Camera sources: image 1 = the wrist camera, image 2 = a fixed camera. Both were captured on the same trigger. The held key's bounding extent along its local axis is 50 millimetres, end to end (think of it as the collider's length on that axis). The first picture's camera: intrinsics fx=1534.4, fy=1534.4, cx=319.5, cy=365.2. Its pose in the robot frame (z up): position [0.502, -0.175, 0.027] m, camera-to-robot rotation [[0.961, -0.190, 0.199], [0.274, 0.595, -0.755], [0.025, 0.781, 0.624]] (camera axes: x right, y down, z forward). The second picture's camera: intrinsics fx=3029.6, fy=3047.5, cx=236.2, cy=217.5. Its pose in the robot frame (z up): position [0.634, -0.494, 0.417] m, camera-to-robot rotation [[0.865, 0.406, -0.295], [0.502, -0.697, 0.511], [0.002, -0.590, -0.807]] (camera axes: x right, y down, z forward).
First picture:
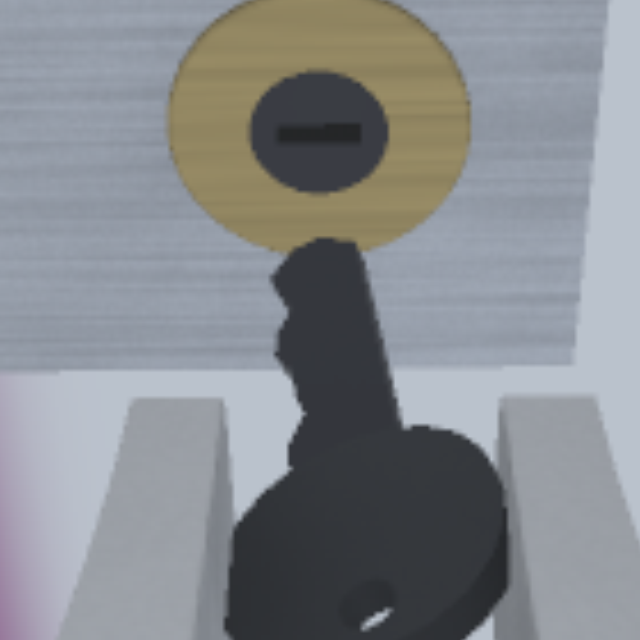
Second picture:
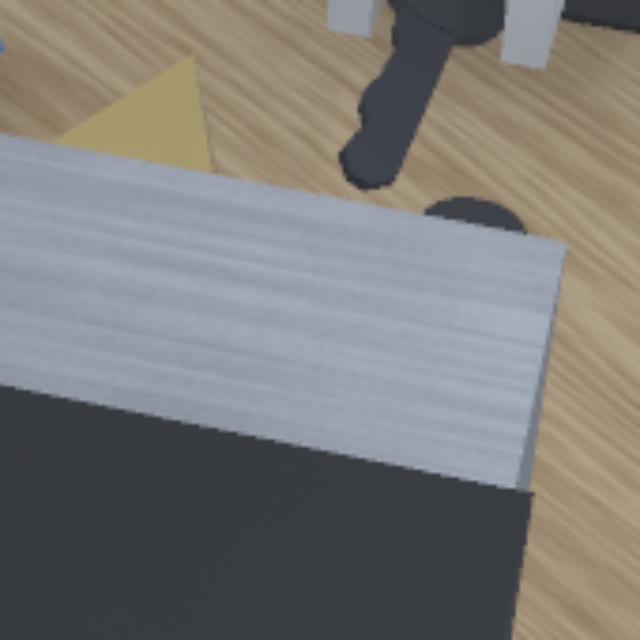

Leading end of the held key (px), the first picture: [310, 252]
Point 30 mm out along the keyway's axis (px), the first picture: [313, 304]
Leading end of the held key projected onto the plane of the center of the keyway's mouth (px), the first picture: [316, 91]
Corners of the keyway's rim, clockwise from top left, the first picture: [275, 125], [361, 123], [361, 142], [276, 144]
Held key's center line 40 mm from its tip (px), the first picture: [365, 558]

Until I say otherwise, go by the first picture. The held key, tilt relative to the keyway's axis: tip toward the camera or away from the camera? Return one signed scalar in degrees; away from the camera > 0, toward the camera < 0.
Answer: +4.1

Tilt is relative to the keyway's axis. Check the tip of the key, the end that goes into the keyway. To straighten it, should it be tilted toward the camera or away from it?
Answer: Toward the camera

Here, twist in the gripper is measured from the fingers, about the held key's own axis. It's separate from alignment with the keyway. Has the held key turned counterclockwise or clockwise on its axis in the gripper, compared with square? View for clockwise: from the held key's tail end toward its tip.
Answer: Counterclockwise

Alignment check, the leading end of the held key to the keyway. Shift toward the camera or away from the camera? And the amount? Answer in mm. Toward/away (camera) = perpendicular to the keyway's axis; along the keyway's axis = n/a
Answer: Away, 5 mm

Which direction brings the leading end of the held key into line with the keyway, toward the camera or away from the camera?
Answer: Away
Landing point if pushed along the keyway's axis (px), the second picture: [308, 366]

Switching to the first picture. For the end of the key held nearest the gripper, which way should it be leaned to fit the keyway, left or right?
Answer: left

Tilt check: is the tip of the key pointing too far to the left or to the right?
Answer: left
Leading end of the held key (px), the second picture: [357, 182]
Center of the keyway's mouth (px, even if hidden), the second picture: [310, 343]
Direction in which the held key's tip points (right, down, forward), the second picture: [-0.34, 0.72, -0.61]
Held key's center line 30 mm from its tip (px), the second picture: [427, 24]
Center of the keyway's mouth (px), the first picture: [318, 134]

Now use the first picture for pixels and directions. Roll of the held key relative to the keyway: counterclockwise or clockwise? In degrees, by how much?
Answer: Counterclockwise, 23.0°

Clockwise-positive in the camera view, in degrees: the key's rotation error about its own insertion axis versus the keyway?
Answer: -23.0°
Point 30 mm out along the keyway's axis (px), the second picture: [361, 153]

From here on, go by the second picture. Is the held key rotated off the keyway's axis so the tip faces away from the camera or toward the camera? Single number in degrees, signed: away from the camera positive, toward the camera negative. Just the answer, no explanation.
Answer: -2.9

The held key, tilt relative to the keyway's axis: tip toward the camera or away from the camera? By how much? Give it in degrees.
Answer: Toward, 2.9°
